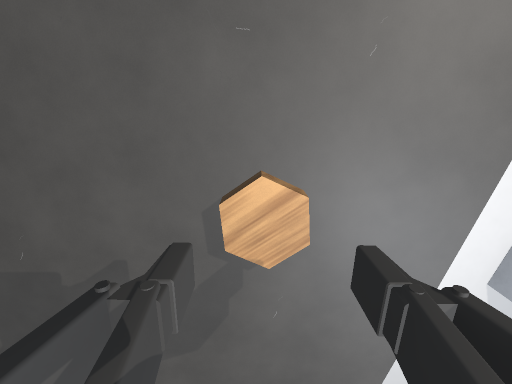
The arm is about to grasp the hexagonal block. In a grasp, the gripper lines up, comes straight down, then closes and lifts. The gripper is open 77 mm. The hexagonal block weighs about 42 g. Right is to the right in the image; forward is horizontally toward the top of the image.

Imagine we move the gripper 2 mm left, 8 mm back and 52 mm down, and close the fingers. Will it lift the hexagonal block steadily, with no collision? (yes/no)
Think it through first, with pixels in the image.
Open fingertips: [209, 231] and [319, 233]
Their height above the table: 29 mm
Way in: clear.
Between the pads: nothing. They close 9 mm short of it.
Answer: no
